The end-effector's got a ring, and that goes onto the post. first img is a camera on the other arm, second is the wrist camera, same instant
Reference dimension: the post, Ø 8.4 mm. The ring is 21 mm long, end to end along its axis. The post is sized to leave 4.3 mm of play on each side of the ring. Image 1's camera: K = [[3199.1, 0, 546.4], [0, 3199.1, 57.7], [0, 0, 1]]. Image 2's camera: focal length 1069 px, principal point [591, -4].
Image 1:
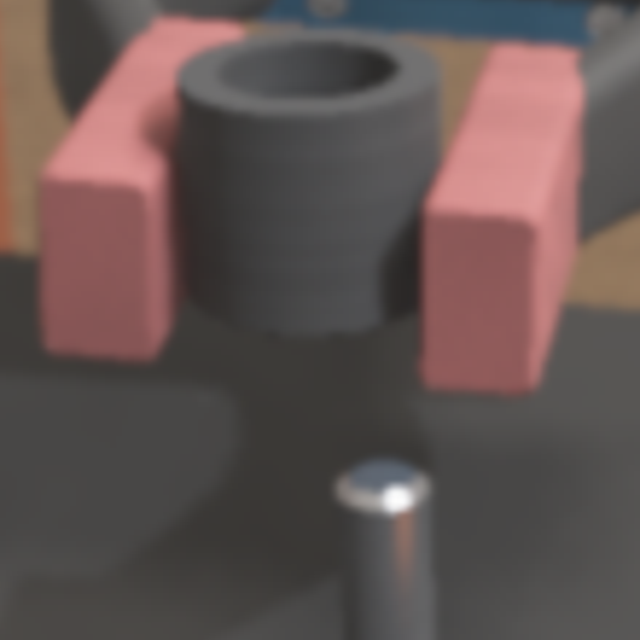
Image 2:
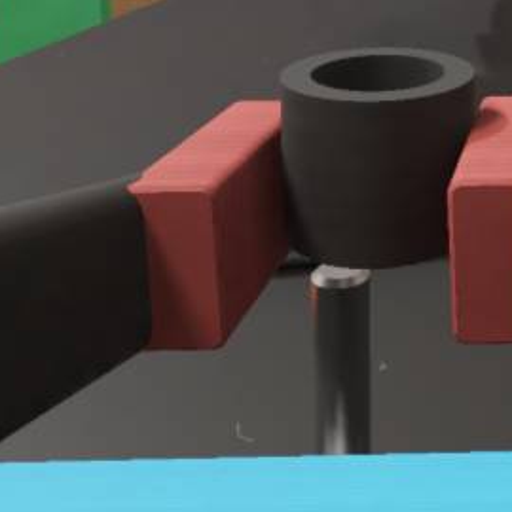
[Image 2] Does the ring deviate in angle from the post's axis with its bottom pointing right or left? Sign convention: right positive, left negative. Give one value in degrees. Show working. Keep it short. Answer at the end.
Bottom at [381, 228]
20 mm back along its center line: [378, 82]
If it were straight, that would be at [380, 82]
The difference has a component of 1.7 px left
At about 7.99 px/mm, that's 1.7 / 7.99 = 0.2 mm
Its rear end leans asin(0.2 / 20) = 1° that way, so its bottom points right
Answer: 1

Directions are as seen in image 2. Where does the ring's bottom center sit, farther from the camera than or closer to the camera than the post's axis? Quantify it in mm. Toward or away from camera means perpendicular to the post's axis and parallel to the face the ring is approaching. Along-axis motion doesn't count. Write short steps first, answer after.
Image 2: bottom at [381, 228], post at [340, 268]
Image 1: bottom at [315, 285], post at [382, 477]
Let g be the gap along the axis, d the offset away from image 2's camera, and s the offset to the right in image 2
s ≈ 5.6 mm
In image 2 it looks 4.8 mm out along the axis: 0.9 g + 0.44 d - 0.01 s = 4.8
In image 1 it looks 18.2 mm out along the axis: 0.9 g - 0.44 d = 18.2
Solving: g = 12.8 mm, d = -15.2 mm
Answer: closer, 15.2 mm

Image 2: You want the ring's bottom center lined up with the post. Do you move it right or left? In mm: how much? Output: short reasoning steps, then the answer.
Bottom at [381, 228], post at [340, 268]
Gap along the axis ≈ 12.8 mm
Pushed straight on, it lands at [381, 317]
Its miss has a component of 40.9 px right
Scale that way ≈ 7.31 px/mm
Offset = 40.9 / 7.31 = 5.6 mm
Answer: left, 5.6 mm
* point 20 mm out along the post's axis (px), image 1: [374, 273]
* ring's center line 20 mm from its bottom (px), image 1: [308, 83]
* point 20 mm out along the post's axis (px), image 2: [338, 138]
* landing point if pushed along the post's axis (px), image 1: [320, 409]
